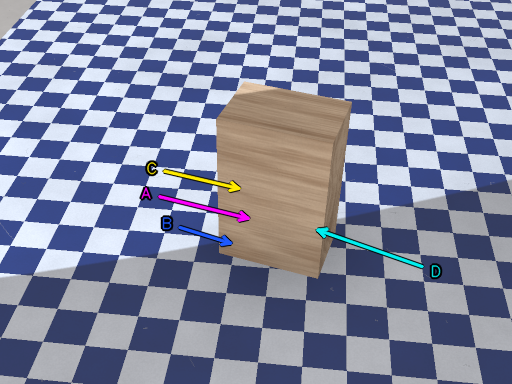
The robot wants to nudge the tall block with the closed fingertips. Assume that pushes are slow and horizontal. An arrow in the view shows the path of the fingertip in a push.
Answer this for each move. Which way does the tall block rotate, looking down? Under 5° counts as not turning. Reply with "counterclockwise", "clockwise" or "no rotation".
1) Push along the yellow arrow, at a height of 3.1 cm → no rotation
